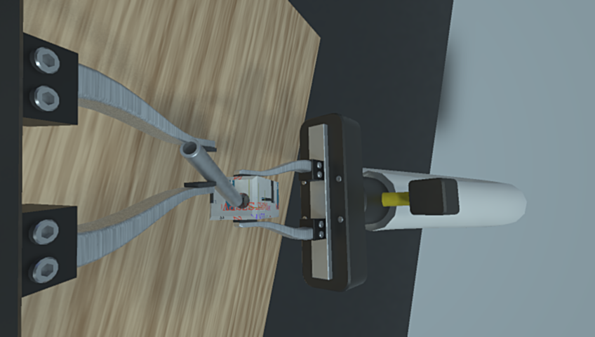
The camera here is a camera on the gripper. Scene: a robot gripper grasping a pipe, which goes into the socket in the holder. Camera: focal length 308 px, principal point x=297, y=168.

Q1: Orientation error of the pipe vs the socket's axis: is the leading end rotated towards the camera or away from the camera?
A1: away

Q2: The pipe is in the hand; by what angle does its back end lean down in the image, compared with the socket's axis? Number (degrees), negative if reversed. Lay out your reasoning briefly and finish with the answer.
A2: Leading end at x=235, y=200
50 mm back along its center line: x=206, y=166
If it were straight, that would be at x=191, y=197
The difference has a component of 31.9 px up in the image
At about 2.25 px/mm, that's 31.9 / 2.25 = 14.2 mm
Its back end leans asin(14.2 / 50) = 16° that way, so its leading end points down in the image
Final answer: -16

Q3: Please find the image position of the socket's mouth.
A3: x=242, y=200

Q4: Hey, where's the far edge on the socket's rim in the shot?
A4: x=234, y=200

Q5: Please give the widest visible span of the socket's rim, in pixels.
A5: 16 px

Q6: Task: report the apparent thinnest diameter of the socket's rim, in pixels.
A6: 15 px

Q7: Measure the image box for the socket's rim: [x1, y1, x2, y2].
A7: [234, 192, 249, 208]

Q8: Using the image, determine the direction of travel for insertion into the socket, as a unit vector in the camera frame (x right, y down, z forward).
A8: [0.20, 0.12, 0.97]

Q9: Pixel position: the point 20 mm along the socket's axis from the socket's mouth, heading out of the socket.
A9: x=228, y=199

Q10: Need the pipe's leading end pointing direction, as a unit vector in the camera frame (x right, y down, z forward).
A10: [0.08, 0.39, 0.92]

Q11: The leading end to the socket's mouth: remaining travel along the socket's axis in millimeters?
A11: 6.8 mm

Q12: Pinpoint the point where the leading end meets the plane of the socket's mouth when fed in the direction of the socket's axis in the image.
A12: x=239, y=200

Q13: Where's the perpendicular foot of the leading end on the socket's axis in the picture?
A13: x=237, y=200
